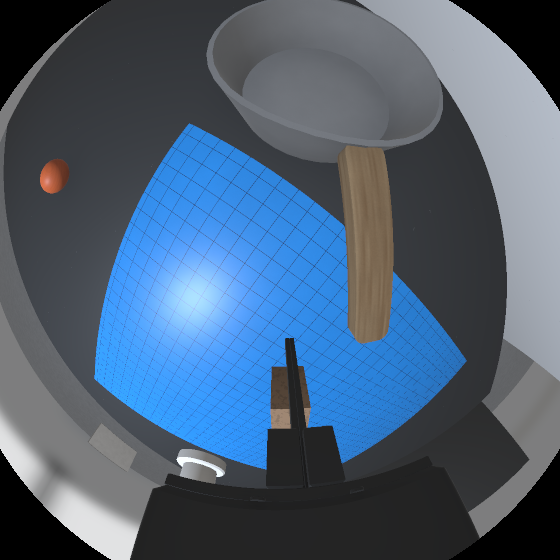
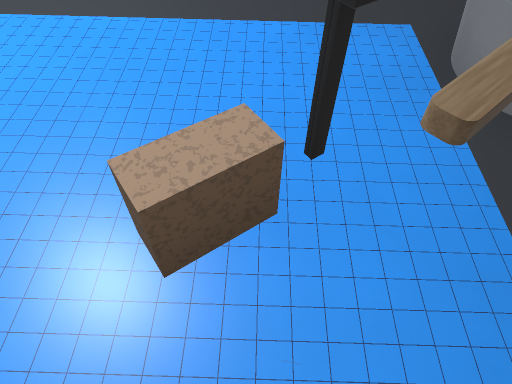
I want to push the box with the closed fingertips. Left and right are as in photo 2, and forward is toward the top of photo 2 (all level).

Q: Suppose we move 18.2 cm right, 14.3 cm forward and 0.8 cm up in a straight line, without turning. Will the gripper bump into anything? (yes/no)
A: yes
